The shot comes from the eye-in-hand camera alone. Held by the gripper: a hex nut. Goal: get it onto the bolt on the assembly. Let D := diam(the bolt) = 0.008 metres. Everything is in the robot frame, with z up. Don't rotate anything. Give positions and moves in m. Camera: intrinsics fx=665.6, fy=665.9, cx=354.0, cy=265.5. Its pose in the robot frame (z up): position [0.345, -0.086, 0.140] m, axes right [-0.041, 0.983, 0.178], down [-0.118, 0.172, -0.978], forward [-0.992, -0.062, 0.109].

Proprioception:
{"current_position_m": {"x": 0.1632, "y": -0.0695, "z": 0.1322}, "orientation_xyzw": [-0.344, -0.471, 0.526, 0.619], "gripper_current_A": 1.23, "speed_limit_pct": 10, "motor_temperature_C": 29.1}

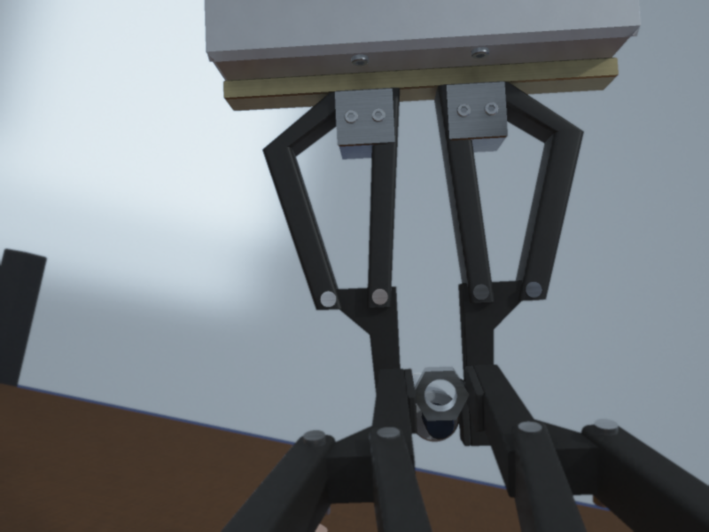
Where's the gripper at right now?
{"x": 0.1632, "y": -0.0695, "z": 0.1322}

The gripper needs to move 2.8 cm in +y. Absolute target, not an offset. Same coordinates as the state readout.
{"x": 0.1632, "y": -0.0415, "z": 0.1322}
